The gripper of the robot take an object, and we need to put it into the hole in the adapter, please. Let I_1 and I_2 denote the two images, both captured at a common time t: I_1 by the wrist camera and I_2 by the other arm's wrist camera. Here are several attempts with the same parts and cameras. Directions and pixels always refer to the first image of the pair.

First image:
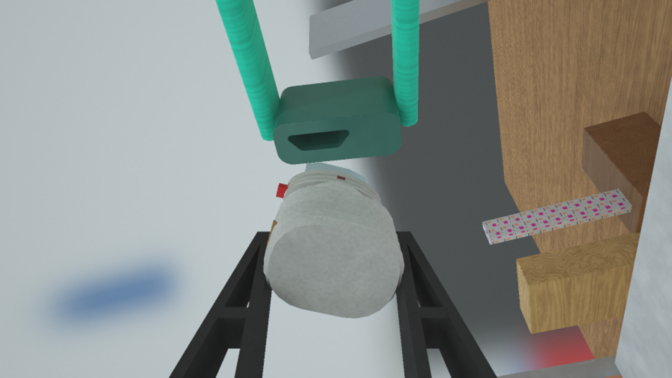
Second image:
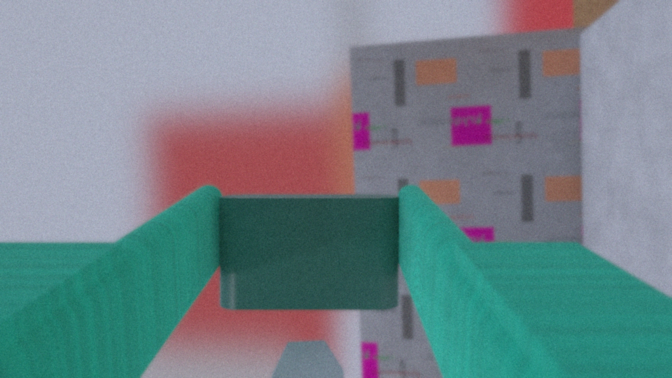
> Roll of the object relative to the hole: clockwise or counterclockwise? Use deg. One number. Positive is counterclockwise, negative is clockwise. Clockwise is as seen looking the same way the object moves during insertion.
-21
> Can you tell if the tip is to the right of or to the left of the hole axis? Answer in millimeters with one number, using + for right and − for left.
+6
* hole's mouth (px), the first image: [319, 141]
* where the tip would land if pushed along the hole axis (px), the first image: [334, 148]

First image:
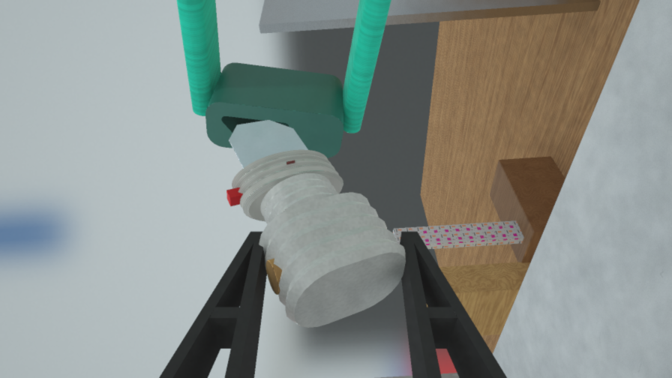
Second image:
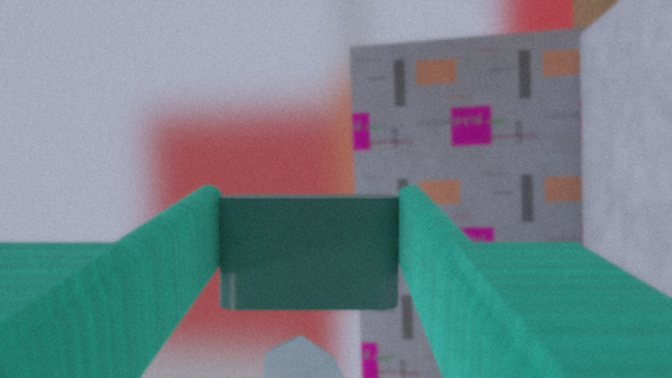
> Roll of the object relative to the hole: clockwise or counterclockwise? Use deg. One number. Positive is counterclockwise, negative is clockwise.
+1
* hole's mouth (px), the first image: [255, 128]
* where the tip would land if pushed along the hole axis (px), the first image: [257, 110]

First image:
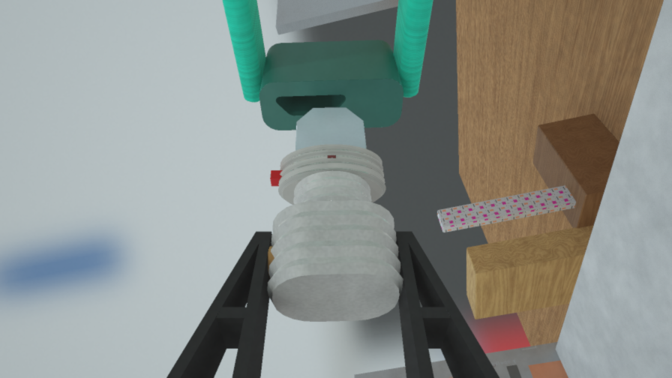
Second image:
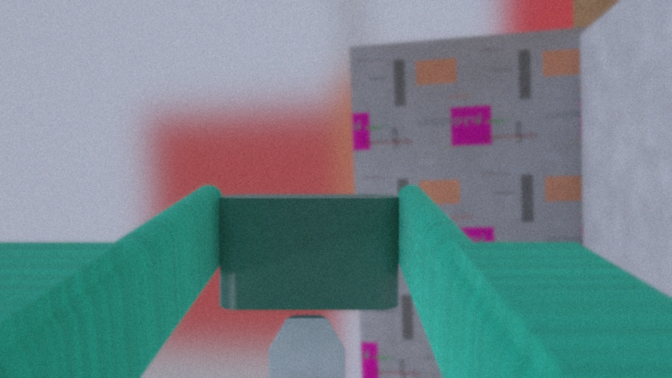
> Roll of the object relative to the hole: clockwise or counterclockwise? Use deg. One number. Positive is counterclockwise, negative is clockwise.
-1
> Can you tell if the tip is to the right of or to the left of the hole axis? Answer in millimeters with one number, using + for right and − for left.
+6
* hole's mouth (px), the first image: [311, 105]
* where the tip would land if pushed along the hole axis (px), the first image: [329, 104]
